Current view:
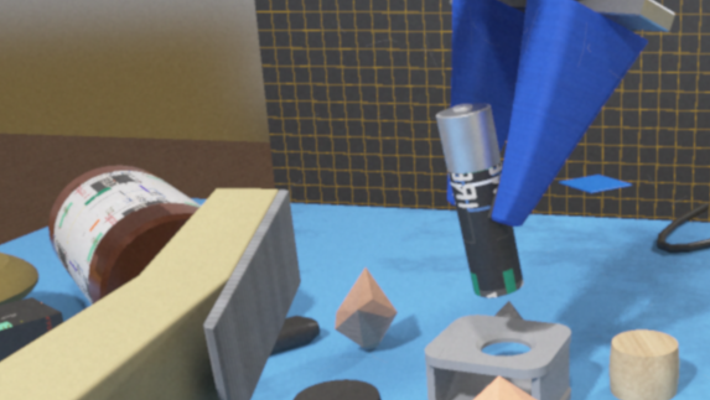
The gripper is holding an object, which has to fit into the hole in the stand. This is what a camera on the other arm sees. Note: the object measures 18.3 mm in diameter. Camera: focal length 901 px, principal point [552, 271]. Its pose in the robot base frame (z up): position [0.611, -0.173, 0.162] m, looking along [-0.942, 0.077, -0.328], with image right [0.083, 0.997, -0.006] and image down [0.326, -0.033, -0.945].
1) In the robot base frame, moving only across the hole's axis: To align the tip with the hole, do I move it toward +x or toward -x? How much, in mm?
1.2 mm -x
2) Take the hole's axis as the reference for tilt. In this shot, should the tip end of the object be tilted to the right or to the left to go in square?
It should be tilted to the left.
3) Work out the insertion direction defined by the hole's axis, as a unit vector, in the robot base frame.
[0.00, 0.00, -1.00]
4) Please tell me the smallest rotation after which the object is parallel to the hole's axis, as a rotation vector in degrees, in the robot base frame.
[-9, -2, 0]
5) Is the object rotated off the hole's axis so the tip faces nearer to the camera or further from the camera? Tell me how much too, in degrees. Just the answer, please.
2° further
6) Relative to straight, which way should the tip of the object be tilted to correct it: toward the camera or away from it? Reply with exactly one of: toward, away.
toward
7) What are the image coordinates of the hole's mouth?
[505, 343]
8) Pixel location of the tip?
[499, 287]
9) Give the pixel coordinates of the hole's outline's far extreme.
[505, 333]
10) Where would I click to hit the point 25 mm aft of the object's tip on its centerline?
[485, 222]
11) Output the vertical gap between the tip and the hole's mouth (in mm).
22.5
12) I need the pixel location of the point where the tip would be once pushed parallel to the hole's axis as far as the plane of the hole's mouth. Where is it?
[500, 345]
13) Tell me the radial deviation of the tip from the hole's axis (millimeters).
2.4
